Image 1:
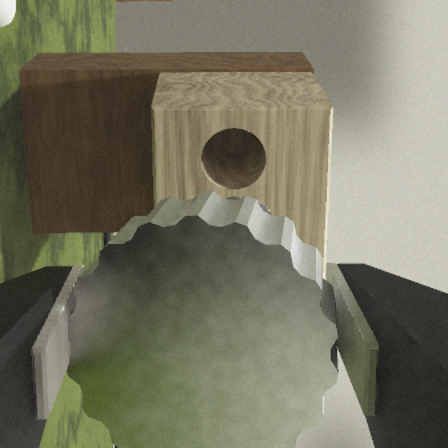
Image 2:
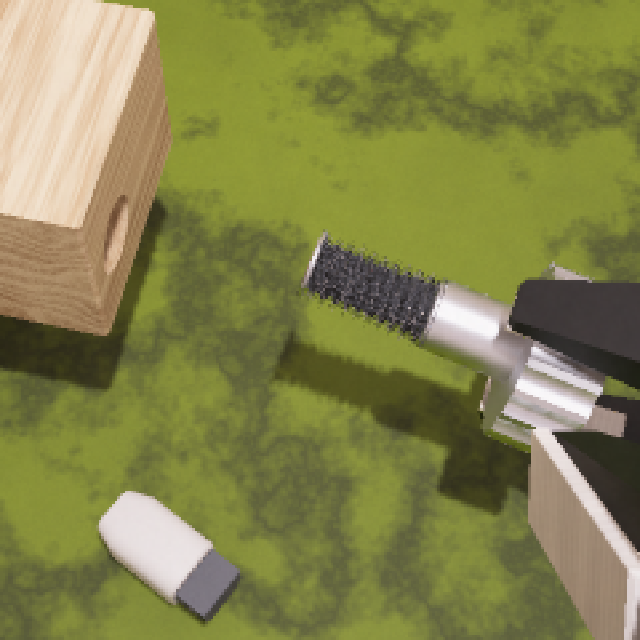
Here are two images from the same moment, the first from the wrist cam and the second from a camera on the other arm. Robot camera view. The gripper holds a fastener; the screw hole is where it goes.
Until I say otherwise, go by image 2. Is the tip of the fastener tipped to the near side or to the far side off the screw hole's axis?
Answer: near side
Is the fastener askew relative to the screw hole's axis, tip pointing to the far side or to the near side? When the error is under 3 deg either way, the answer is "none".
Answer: near side
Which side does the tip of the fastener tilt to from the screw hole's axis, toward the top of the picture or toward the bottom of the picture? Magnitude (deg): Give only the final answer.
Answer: up, 11 deg
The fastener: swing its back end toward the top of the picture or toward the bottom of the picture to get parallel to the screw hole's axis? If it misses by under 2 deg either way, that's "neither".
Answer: up
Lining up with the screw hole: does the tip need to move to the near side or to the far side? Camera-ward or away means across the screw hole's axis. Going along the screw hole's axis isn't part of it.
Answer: near side
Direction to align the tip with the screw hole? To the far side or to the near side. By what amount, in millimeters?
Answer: near side, 1 mm
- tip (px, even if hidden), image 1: (241, 229)
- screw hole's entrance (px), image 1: (233, 159)
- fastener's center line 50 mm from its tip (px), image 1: (209, 319)
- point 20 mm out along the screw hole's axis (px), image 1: (236, 185)
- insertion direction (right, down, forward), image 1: [-0.02, -0.31, 0.95]
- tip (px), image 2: (309, 263)
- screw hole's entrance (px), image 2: (116, 234)
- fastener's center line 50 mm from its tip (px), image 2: (534, 354)
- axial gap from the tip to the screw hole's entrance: 42 mm
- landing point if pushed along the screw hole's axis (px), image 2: (119, 225)
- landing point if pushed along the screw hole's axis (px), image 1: (233, 166)
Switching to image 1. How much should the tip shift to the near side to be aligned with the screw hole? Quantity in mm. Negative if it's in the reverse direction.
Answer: 2
